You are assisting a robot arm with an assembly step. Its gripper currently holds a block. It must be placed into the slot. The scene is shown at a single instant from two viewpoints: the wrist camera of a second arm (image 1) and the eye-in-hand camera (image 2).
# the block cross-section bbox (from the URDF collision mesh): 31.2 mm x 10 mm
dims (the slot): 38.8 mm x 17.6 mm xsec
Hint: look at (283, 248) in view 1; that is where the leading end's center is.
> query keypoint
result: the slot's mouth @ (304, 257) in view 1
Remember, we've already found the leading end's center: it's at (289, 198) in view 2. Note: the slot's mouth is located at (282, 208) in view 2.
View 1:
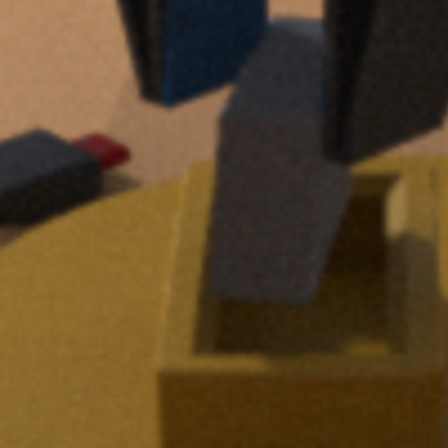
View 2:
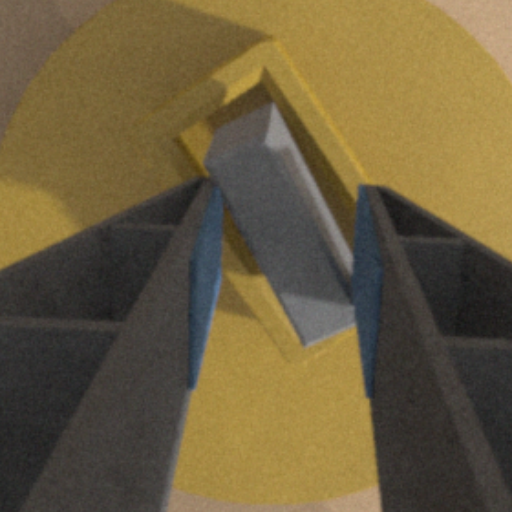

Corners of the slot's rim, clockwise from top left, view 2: (170, 141), (260, 81), (390, 274), (302, 329)
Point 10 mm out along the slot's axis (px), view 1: (302, 171)
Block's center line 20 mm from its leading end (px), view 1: (292, 66)

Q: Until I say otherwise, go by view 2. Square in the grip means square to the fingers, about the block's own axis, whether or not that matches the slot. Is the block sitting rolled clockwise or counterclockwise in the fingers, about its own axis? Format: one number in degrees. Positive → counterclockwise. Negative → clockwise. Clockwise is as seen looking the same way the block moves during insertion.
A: +29
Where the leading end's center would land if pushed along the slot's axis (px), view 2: (289, 195)
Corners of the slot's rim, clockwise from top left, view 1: (230, 180), (387, 179), (387, 345), (211, 345)
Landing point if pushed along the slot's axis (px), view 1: (283, 263)

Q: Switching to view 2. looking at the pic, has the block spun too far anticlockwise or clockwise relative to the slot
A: clockwise

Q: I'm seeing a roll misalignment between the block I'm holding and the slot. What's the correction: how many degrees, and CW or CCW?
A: 7° CCW

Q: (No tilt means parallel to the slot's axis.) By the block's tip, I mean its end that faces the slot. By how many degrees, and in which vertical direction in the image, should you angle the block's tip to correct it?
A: 5° down

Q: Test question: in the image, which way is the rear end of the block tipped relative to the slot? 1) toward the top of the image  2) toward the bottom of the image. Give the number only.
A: 2

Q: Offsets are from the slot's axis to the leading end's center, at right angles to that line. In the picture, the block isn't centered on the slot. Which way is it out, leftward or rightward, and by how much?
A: Rightward, 1.2 mm

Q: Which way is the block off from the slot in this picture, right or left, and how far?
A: Right, 1.2 mm

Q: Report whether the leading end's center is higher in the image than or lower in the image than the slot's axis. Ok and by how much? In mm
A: Higher, 2.2 mm
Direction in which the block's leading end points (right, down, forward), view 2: [0.00, -0.27, 0.96]
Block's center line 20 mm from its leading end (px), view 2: (286, 244)
